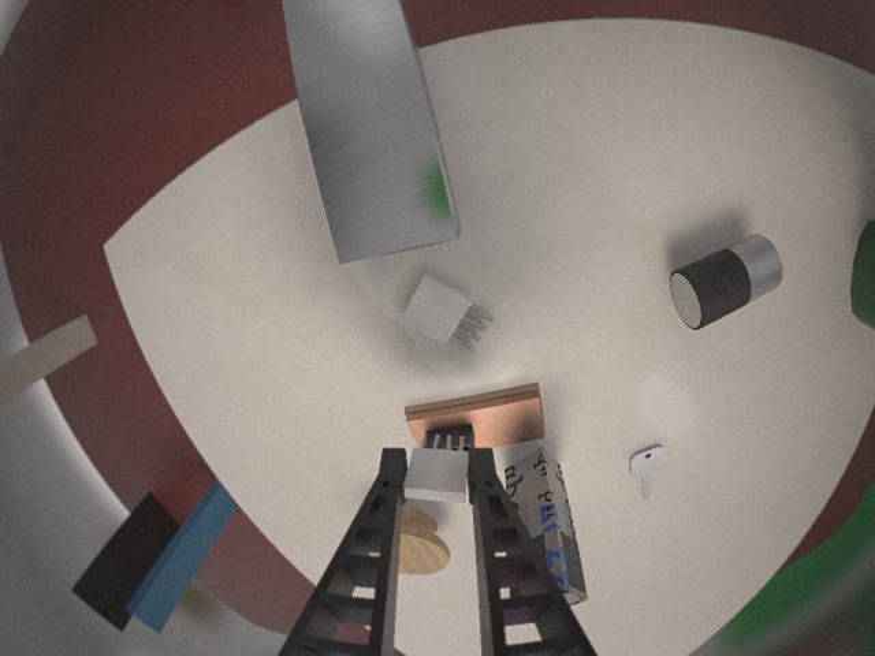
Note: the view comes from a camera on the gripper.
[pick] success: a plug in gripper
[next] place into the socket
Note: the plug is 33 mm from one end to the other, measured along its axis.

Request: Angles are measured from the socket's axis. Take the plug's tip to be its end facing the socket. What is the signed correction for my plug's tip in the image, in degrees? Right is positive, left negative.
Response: -2°
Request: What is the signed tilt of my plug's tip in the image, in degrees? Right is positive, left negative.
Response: 2°
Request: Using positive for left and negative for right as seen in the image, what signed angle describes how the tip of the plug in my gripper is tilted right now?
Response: -2°
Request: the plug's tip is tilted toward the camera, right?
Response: no
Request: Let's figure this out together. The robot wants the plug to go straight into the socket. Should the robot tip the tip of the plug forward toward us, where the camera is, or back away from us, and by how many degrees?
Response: Forward toward us, 6 degrees.
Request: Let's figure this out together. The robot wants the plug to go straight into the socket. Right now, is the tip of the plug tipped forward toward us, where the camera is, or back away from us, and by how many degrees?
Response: Back away from us, 6 degrees.
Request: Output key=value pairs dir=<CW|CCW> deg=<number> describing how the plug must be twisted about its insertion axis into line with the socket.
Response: dir=CCW deg=16
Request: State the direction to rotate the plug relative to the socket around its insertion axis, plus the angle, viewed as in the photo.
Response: counterclockwise, 16°
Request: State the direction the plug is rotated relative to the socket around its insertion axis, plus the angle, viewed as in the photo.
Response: clockwise, 16°
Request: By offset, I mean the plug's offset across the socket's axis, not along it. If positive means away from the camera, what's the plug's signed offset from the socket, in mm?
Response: -11.2 mm
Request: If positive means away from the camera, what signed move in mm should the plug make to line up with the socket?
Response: +11.2 mm
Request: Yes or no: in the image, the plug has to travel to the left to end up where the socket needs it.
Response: No
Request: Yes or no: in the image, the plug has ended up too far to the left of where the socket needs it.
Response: Yes
